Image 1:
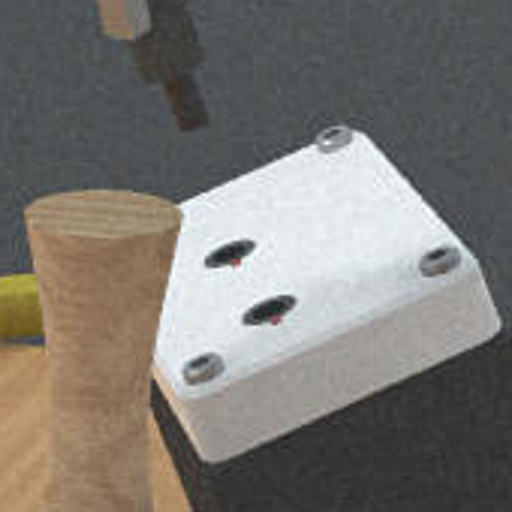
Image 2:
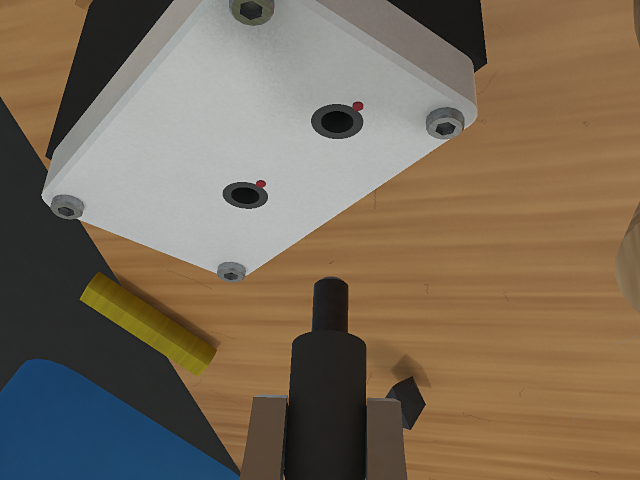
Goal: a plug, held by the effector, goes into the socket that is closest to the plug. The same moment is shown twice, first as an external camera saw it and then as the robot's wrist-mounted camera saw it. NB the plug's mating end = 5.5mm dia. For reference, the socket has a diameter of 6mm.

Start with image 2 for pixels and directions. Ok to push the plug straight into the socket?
Yes. It's lined up and straight, so slide it straight in.
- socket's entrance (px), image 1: (269, 310)
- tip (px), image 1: (197, 128)
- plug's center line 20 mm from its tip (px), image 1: (153, 17)
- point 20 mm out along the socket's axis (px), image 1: (226, 201)
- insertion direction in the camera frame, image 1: [0.34, 0.92, 0.19]
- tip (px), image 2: (331, 282)
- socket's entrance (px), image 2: (337, 122)
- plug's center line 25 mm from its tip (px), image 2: (325, 438)
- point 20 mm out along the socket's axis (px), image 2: (334, 213)
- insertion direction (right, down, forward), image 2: [0.04, -0.84, 0.54]
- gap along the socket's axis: 3.3 cm
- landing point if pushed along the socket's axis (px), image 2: (336, 121)
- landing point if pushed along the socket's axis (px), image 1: (269, 310)
